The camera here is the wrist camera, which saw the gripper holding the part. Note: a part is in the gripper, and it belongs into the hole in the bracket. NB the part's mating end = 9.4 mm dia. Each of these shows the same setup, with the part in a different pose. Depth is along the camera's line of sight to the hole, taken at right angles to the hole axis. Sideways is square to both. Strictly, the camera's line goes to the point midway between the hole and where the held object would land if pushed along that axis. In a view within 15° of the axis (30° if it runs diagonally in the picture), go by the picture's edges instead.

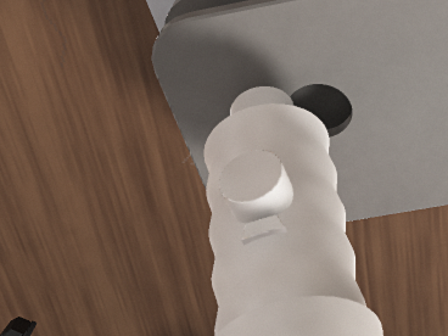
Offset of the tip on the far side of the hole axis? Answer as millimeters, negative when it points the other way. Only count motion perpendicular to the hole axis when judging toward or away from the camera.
-1.1

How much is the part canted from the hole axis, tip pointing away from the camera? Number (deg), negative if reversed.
-7

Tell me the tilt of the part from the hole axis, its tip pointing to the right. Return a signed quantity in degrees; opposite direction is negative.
-14

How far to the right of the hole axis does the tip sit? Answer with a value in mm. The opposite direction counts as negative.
-8.5

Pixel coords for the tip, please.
(261, 108)

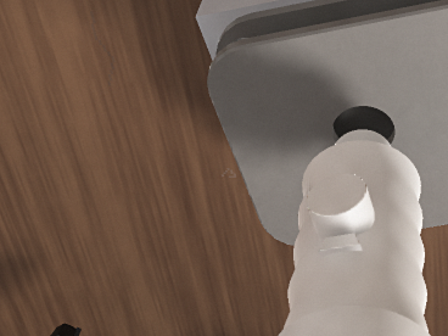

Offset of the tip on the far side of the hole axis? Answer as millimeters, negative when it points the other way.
0.0

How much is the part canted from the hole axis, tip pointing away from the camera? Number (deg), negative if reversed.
0

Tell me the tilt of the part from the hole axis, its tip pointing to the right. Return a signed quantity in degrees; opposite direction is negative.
0

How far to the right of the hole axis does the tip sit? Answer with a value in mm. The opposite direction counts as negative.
0.0

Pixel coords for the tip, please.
(362, 152)

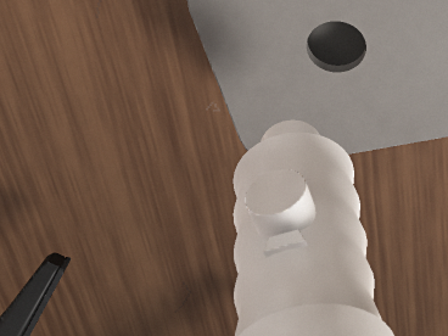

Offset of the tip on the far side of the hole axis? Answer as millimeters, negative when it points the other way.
6.7

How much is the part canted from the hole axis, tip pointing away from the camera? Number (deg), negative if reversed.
-1

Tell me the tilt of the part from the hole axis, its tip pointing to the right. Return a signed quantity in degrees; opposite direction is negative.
-9

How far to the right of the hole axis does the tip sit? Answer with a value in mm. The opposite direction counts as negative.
-5.3

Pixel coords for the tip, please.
(290, 143)

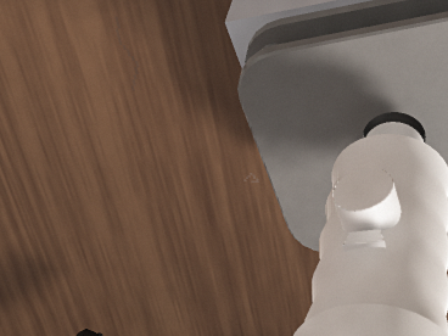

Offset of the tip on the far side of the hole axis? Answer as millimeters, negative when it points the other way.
-2.1

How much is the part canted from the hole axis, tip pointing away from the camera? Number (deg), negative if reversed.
-1

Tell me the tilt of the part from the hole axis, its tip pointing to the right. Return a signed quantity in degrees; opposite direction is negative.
4

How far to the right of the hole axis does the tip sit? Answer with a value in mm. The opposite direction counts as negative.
0.0

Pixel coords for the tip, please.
(394, 144)

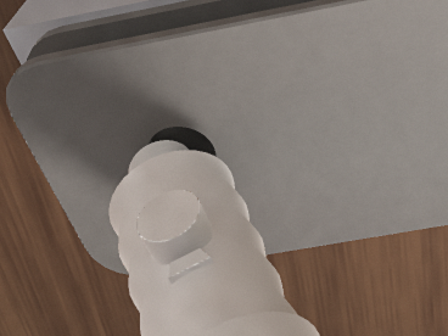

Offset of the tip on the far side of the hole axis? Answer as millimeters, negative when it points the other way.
1.4

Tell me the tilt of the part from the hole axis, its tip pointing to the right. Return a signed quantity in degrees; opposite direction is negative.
-24

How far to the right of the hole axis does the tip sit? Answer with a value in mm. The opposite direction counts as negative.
-2.5

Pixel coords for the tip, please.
(160, 164)

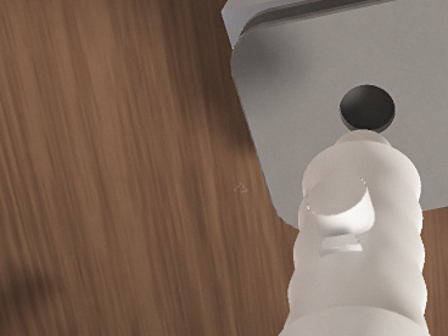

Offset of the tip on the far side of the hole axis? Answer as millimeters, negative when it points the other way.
-2.8

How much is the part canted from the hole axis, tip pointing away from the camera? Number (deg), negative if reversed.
-10

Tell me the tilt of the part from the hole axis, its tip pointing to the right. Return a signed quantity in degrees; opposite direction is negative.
0

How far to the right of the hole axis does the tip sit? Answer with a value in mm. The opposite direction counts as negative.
-0.4

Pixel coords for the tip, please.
(362, 152)
